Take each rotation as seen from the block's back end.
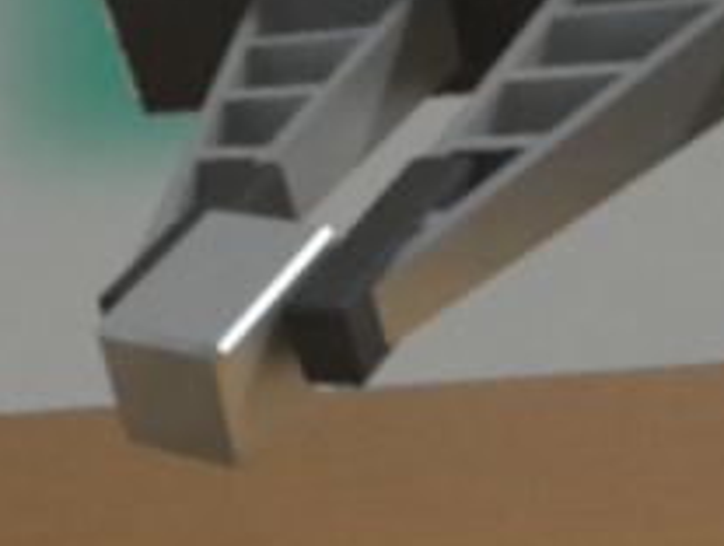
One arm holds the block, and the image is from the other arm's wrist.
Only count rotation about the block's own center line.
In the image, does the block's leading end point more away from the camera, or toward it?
Toward

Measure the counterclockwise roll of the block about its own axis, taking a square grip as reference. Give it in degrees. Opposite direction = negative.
+8
